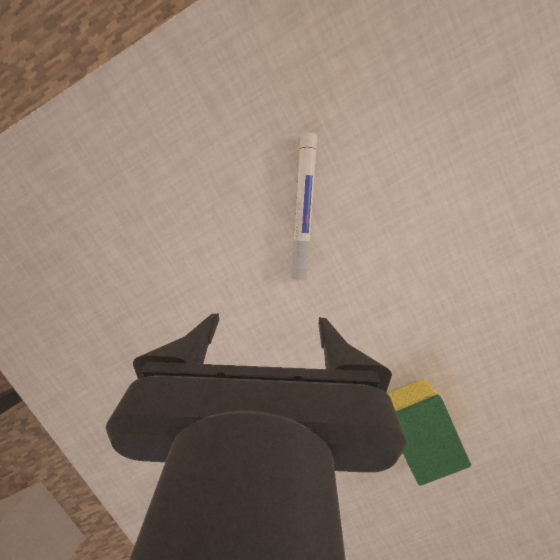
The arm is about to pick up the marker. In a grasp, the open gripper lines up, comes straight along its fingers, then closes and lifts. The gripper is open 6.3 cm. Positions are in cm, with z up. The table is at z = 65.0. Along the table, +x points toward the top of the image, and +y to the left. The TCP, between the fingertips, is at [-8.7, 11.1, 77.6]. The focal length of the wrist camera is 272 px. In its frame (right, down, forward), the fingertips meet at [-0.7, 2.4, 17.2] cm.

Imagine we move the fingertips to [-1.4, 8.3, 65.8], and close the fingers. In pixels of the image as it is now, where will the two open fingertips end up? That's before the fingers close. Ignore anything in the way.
[272, 209] and [334, 211]

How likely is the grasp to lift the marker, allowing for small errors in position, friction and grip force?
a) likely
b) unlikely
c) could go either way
a

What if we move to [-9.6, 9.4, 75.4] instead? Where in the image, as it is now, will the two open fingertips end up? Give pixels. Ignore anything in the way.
[250, 318] and [338, 321]

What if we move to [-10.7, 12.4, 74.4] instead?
[213, 327] and [295, 330]

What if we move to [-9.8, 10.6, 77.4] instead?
[228, 331] and [325, 335]

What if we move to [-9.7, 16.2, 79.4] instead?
[123, 341] and [231, 346]

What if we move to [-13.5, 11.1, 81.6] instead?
[204, 426] and [324, 432]

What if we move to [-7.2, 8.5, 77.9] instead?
[259, 294] and [362, 298]

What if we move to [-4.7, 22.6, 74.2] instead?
[74, 248] and [158, 251]

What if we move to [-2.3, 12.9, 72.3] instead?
[210, 216] and [290, 219]
